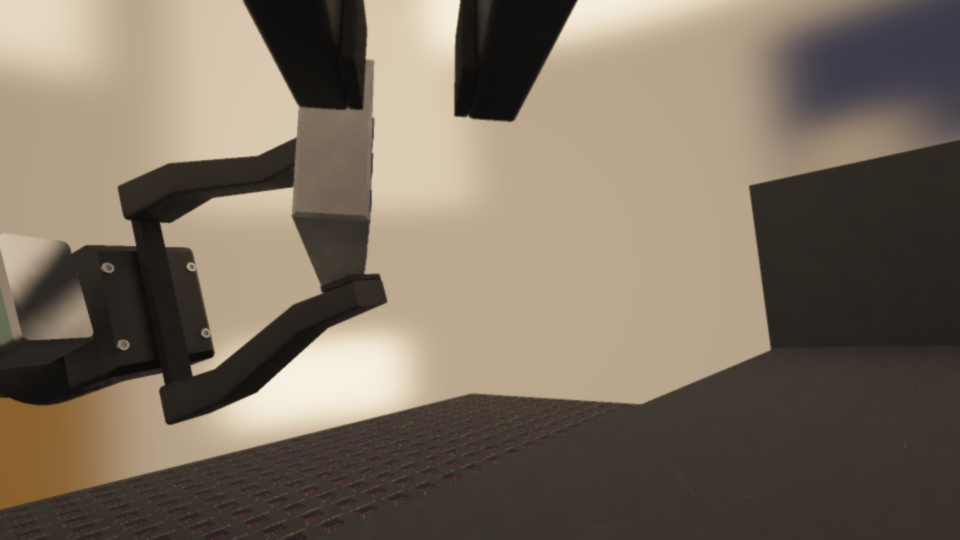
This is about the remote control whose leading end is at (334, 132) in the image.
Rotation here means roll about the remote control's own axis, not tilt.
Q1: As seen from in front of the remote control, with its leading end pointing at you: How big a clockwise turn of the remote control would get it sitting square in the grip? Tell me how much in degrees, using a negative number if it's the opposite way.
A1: -16
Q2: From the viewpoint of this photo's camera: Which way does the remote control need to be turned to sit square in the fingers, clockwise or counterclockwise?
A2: Counterclockwise
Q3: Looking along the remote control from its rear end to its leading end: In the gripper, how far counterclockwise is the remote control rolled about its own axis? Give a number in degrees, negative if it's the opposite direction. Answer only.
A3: 16
